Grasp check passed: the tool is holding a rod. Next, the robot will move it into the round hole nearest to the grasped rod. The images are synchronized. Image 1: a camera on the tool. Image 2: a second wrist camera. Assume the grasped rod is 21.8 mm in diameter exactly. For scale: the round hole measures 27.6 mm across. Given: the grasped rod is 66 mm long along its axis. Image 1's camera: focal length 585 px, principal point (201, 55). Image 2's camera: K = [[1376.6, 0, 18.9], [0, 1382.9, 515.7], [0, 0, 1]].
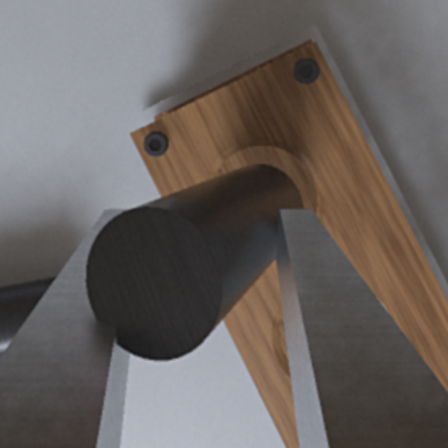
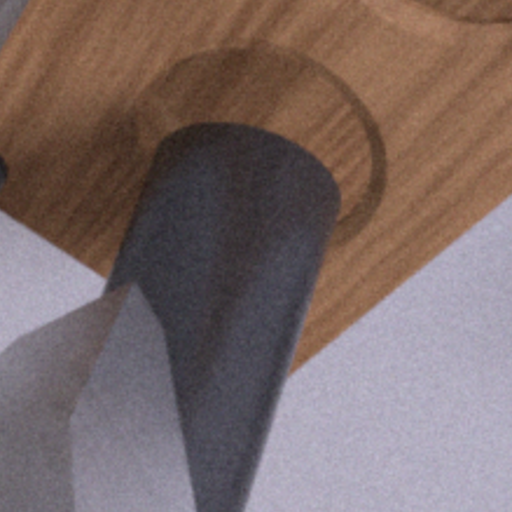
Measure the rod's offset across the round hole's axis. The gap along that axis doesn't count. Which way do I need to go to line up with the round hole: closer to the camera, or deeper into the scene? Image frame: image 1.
Closer to the camera.

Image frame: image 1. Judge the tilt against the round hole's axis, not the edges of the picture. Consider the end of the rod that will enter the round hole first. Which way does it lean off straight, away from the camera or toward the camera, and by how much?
Away from the camera, 6°

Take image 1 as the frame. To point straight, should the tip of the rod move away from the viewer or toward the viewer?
toward

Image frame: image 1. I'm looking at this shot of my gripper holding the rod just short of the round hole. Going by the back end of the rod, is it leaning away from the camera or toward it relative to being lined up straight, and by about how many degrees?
Toward the camera, 6°

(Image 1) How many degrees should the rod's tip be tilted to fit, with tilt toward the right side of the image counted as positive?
-12°

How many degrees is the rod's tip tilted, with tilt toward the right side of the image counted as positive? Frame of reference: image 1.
12°
